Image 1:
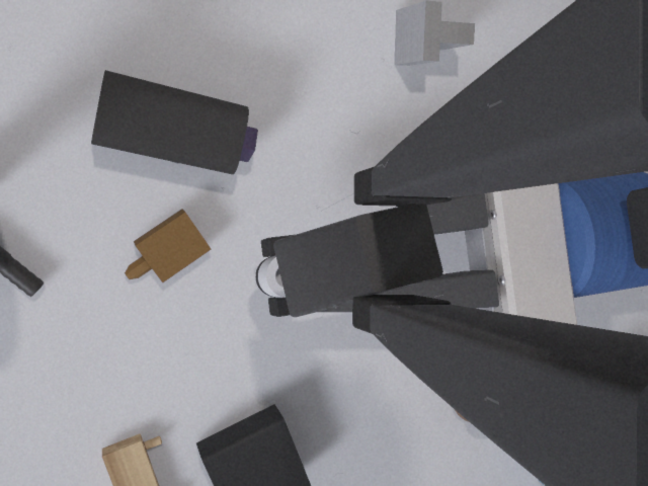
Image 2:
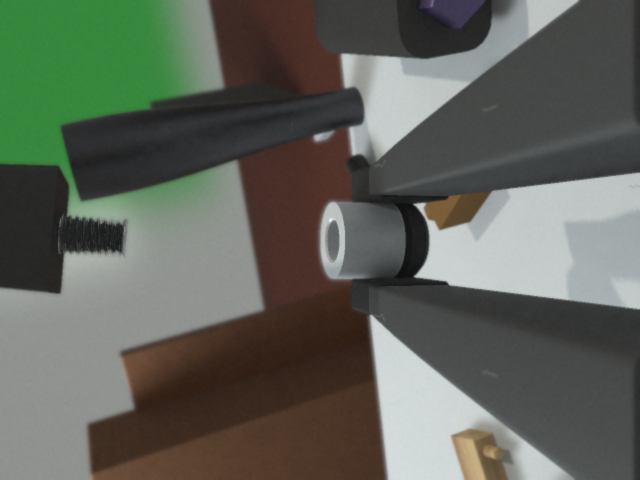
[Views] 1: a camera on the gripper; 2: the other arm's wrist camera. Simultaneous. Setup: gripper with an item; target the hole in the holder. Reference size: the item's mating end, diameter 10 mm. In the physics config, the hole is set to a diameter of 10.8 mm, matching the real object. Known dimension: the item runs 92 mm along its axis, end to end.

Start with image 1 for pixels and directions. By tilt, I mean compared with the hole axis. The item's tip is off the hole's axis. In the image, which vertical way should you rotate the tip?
Up
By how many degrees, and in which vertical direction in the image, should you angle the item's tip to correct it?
3° up
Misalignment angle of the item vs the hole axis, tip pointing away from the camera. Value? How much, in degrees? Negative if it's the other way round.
3
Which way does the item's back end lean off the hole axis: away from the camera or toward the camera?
Toward
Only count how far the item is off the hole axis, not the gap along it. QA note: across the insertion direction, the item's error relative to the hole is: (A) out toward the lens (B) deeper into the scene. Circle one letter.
A
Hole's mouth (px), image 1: [287, 275]
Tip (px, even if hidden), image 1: [308, 274]
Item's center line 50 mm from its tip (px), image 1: [348, 261]
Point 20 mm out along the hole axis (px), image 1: [300, 274]
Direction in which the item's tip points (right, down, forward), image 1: [-0.27, 0.12, 0.95]
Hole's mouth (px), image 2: [332, 240]
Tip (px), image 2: [126, 238]
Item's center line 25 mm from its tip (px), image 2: [15, 231]
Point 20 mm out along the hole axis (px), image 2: [256, 240]
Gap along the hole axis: 51.2 mm
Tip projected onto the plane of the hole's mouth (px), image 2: [324, 238]
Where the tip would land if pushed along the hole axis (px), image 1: [274, 276]
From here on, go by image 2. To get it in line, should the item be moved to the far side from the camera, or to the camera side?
To the camera side, 6.2 mm.
